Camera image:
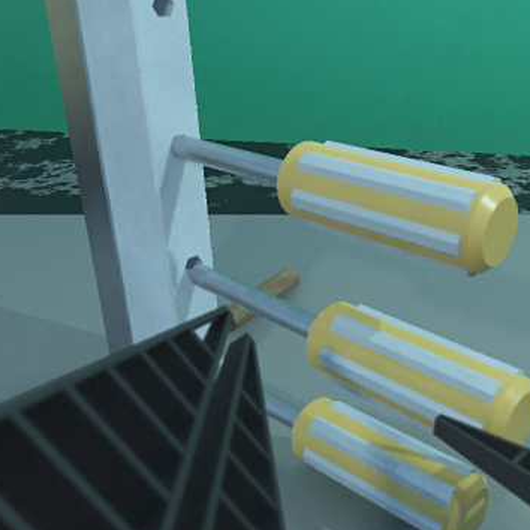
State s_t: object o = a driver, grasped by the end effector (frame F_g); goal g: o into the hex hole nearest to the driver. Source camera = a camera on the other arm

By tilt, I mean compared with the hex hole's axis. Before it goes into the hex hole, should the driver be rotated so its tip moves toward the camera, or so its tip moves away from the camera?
It should be rotated so its tip moves toward the camera.
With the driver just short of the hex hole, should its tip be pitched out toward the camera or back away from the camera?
Out toward the camera
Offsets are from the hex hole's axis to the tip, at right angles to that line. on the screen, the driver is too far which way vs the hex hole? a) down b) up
a
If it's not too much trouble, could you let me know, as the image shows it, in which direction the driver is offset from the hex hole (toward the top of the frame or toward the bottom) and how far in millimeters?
Toward the bottom of the frame, 2 mm
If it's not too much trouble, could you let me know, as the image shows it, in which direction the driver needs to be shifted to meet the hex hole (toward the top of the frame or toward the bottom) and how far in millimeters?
Toward the top of the frame, 2 mm
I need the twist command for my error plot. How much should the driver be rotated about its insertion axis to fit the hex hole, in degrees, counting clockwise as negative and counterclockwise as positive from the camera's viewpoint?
10°
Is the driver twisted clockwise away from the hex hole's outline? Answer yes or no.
Yes
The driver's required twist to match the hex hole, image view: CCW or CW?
CCW
